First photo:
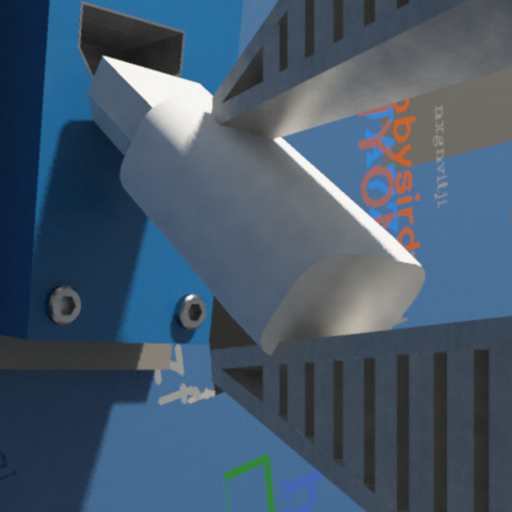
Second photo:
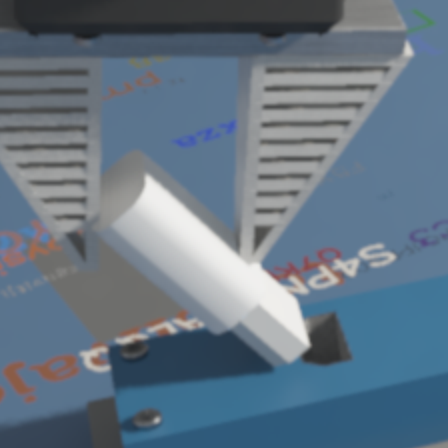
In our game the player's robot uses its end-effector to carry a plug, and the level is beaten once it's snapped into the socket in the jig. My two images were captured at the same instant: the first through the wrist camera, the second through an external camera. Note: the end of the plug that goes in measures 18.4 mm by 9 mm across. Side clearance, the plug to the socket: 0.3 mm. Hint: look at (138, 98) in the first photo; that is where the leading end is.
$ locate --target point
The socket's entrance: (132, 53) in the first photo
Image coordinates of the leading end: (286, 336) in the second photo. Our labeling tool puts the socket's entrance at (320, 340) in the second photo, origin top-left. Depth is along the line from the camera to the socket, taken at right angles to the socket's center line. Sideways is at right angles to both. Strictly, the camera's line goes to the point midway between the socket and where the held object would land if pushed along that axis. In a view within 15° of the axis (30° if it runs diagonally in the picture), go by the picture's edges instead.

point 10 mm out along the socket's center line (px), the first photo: (175, 40)
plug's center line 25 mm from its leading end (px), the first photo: (225, 187)
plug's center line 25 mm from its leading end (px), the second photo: (206, 267)
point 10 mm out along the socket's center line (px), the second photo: (315, 301)
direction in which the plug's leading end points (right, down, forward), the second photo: [0.58, 0.63, 0.52]
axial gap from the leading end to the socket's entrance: 2.6 mm
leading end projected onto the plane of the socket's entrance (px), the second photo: (288, 347)
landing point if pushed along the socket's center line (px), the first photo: (128, 101)
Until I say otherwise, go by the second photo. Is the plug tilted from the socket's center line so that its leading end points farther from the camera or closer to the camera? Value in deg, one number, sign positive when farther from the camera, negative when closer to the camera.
3
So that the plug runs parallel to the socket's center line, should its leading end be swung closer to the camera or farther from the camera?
closer
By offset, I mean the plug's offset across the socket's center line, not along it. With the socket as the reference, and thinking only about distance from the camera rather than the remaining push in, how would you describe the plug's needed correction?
Further from the camera
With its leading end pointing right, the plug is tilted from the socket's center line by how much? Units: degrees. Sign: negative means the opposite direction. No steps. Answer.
34
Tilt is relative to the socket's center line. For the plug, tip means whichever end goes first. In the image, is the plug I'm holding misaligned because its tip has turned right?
Yes
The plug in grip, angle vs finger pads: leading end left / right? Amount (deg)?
44° right
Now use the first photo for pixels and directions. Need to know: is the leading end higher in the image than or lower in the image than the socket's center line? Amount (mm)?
6.4 mm lower
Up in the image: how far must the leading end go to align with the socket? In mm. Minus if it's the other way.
6.4
